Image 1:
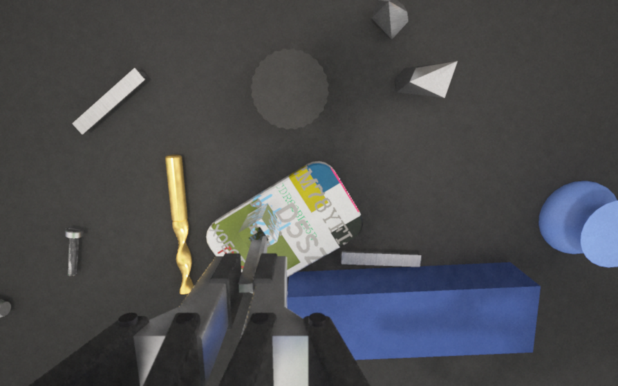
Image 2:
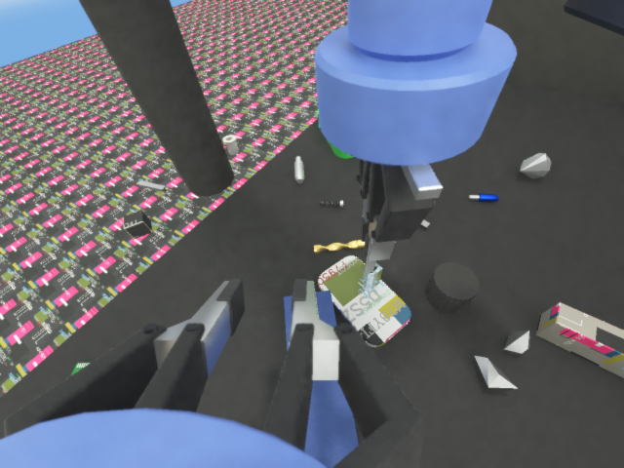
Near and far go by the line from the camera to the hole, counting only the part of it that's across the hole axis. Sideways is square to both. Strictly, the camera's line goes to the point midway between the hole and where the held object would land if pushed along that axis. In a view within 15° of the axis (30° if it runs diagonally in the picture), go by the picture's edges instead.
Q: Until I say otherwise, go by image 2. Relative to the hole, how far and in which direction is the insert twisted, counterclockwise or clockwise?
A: It's twisted 32° clockwise.
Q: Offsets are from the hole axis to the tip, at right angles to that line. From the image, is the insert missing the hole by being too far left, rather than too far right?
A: Yes
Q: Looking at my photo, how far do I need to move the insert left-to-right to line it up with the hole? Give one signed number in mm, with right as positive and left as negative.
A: +3 mm
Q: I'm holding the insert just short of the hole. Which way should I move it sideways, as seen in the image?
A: Right.
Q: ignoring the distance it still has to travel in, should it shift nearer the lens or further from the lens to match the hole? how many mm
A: further from the lens, 2 mm
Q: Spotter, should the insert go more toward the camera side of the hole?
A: No
